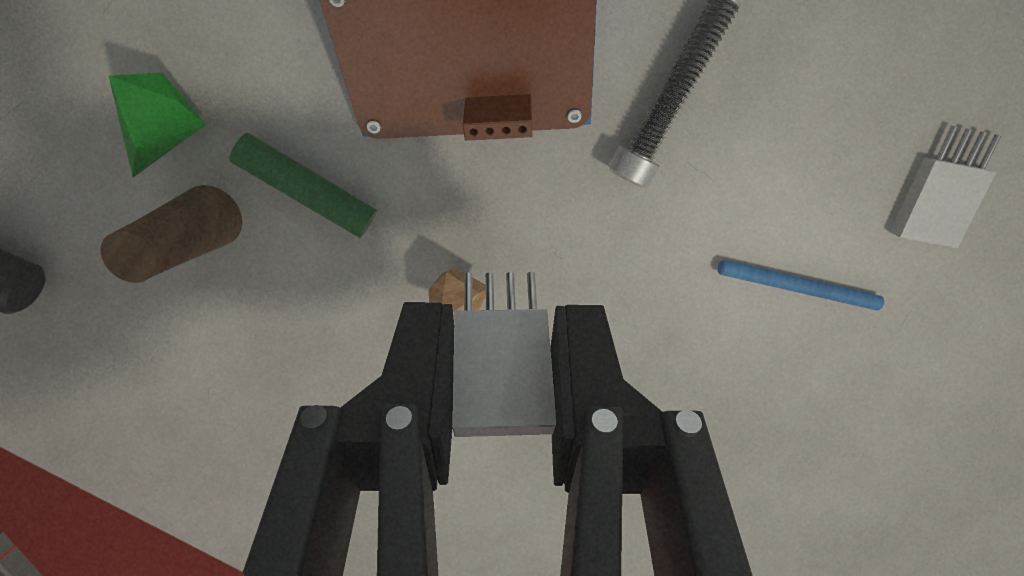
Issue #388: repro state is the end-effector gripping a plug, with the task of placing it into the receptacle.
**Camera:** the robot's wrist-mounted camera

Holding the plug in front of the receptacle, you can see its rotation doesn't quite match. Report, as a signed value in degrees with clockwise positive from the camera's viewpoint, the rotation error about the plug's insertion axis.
+5 degrees

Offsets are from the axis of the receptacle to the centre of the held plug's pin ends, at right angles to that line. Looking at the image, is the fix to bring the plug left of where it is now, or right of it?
The fix is to bring it left.

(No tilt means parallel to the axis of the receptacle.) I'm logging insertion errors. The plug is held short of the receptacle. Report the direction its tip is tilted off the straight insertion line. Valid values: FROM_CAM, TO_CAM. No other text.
TO_CAM

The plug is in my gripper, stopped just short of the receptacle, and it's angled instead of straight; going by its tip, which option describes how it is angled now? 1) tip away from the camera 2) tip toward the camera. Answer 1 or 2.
2

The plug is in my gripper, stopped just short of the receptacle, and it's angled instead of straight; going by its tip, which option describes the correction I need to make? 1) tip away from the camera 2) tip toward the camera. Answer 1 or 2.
1

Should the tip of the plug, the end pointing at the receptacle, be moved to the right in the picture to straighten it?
Yes

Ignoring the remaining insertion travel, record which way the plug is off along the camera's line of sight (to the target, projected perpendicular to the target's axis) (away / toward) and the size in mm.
Away, 1.6 mm

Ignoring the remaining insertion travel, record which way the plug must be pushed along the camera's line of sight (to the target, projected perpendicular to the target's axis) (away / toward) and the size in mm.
Toward, 1.6 mm

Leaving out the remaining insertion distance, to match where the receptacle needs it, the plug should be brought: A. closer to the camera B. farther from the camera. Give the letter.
A
